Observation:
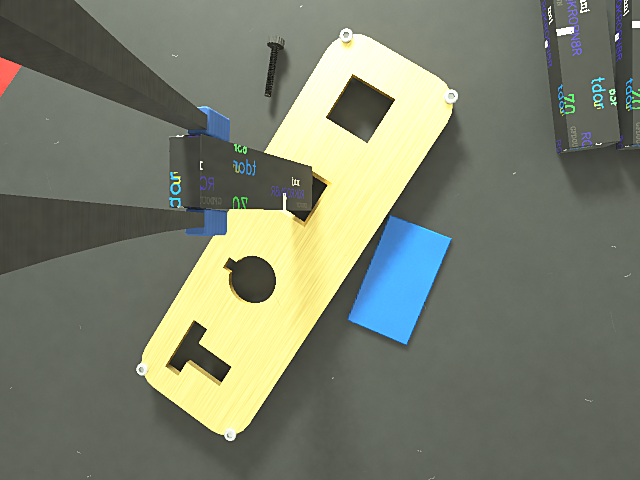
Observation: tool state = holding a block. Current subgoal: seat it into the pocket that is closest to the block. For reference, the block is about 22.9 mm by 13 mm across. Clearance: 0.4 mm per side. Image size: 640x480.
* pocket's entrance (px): [304, 196]
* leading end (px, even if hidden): [301, 188]
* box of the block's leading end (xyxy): [290, 167, 312, 209]
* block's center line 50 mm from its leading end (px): [250, 181]
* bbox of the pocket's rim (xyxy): [282, 171, 327, 222]
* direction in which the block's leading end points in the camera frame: [0.37, -0.06, 0.93]
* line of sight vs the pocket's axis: 11 degrees
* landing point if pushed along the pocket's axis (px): [302, 189]
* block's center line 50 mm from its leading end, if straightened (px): [277, 175]

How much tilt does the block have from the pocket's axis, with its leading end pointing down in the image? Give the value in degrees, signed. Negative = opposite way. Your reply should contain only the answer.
-2

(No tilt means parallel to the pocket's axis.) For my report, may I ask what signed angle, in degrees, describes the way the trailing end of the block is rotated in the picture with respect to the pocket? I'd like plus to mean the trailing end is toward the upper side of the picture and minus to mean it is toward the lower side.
-2°

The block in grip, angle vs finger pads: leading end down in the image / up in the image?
up

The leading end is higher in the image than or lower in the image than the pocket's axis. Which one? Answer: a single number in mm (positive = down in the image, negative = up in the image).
-3.9

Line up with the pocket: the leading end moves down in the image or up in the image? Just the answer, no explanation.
down

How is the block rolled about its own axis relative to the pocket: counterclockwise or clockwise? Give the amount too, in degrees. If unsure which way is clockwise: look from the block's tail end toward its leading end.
counterclockwise, 31 degrees

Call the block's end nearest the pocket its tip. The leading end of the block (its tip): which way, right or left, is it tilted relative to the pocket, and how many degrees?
Right, 14°

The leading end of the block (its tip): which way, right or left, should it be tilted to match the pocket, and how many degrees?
Left, 14°
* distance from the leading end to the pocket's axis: 4.1 mm
